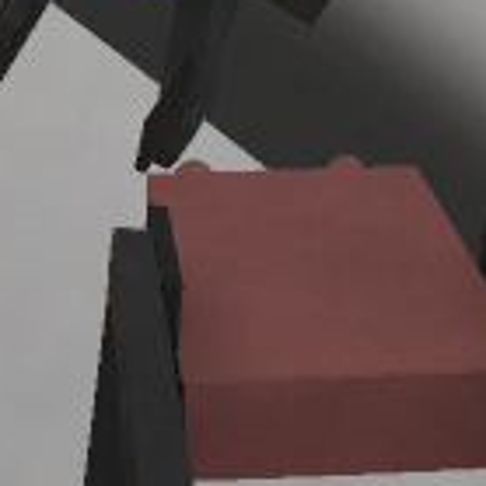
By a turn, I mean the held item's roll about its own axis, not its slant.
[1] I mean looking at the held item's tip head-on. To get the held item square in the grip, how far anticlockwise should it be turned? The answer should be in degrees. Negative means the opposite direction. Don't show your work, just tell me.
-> 5
